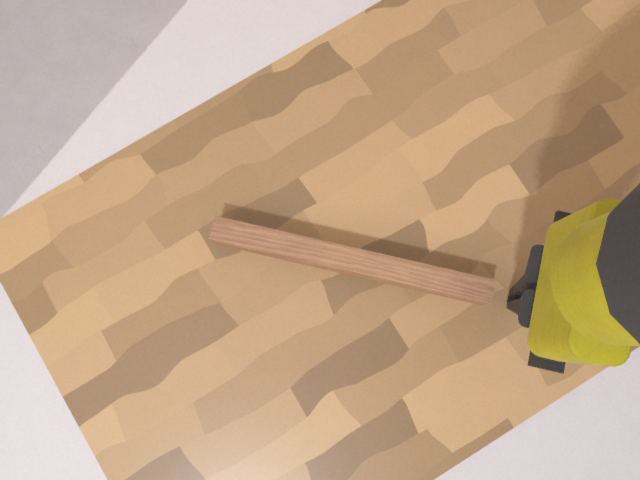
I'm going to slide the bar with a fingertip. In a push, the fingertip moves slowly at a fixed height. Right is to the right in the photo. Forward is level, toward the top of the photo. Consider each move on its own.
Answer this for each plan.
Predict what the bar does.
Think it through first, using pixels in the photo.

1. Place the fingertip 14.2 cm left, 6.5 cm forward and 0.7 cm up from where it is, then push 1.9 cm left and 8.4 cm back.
Center of mass: (351, 261)
Path: (308, 205) to (280, 326)
Looking along the push, its line passes 3.7 cm right of the center of mass.
Pushing on the right turns it counterclockwise.
Answer: It slides, and turns counterclockwise by about 40° (seen from above).

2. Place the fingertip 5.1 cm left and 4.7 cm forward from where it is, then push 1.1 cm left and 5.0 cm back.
Center of mass: (351, 261)
Path: (437, 233) to (422, 303)
Looking along the push, its line passes 5.5 cm left of the center of mass.
Pushing on the left turns it clockwise.
Answer: It slides, and turns clockwise by about 20° (seen from above).

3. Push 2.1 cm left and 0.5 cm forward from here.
Center of mass: (351, 261)
Path: (512, 299) to (481, 292)
The line of the push goes through the center of mass.
That leaves almost no lever to turn it.
Answer: It slides along with almost no turn.

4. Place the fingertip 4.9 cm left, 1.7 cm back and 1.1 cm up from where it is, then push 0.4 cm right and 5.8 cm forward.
Center of mass: (351, 261)
Path: (446, 324) to (450, 239)
Looking along the push, its line passes 6.7 cm right of the center of mass.
Pushing on the right turns it counterclockwise.
Answer: It slides, and turns counterclockwise by about 25° (seen from above).

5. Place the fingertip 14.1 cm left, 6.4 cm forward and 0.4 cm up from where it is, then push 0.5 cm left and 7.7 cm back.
Center of mass: (351, 261)
Path: (310, 208) to (303, 318)
Looking along the push, its line passes 3.0 cm right of the center of mass.
Pushing on the right turns it counterclockwise.
Answer: It slides, and turns counterclockwise by about 35° (seen from above).
